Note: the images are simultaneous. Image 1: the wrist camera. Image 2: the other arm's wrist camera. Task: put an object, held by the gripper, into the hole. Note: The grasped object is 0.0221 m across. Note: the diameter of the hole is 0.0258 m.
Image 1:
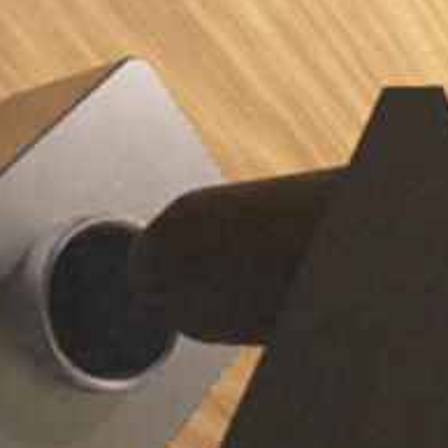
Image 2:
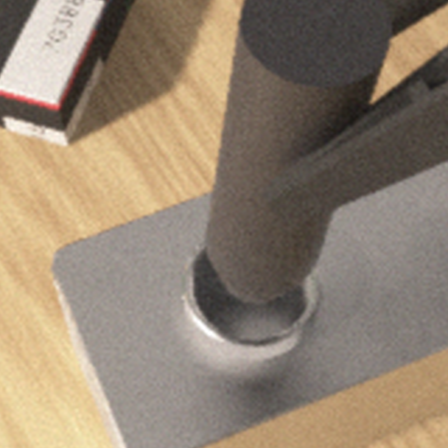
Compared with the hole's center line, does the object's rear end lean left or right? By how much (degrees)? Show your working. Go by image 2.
Tip at [255, 273]
50 mm back along its center line: [288, 139]
If it were straight, that would be at [258, 134]
The difference has a component of 29.6 px right
At about 6.04 px/mm, that's 29.6 / 6.04 = 4.9 mm
Its rear end leans asin(4.9 / 50) = 6° that way, so its tip points left
Answer: Right, 6°

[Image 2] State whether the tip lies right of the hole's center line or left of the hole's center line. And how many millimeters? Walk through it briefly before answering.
Tip at [255, 273], hole at [252, 283]
Gap along the axis ≈ 15.8 mm
Pushed straight in, it lands at [254, 307]
Its miss has a component of 2.8 px right
Scale that way ≈ 4.67 px/mm
Offset = 2.8 / 4.67 = 0.6 mm
Answer: Right, 0.6 mm

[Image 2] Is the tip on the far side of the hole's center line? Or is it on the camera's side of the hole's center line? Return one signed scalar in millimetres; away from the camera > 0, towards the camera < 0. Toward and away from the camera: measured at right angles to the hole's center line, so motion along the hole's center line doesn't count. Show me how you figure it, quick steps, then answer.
Image 2: tip at [255, 273], hole at [252, 283]
Image 1: tip at [163, 267], hole at [117, 303]
Let g be the gap along the axis, d the offset away from image 2's camera, and s the offset to the right in image 2
s ≈ 0.6 mm
In image 2 it looks 2.0 mm out along the axis: 0.45 g + 0.89 d = 2.0
In image 1 it looks -5.4 mm across the axis (down is positive): 0.96 d + 0.29 s = -5.4
Solving: g = 15.9 mm, d = -5.8 mm
Answer: -5.8

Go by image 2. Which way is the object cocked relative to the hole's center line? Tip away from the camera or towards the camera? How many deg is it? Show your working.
Tip at [255, 273]
50 mm back along its center line: [288, 139]
If it were straight, that would be at [258, 134]
The difference has a component of 3.2 px towards the camera
At about 5.02 px/mm, that's 3.2 / 5.02 = 0.6 mm
Its rear end leans asin(0.6 / 50) = 1° that way, so its tip points away from the camera
Answer: Away, 1°
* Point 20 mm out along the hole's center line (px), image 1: [194, 302]
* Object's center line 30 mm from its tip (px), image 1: [289, 261]
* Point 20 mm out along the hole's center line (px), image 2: [253, 238]
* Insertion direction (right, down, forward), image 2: [0.03, 0.49, 0.87]
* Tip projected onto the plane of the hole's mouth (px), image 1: [104, 270]

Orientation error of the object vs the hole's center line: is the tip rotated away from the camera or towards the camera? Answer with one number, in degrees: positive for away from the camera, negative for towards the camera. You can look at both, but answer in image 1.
6

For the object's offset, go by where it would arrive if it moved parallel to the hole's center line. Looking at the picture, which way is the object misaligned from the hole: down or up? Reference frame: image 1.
Up
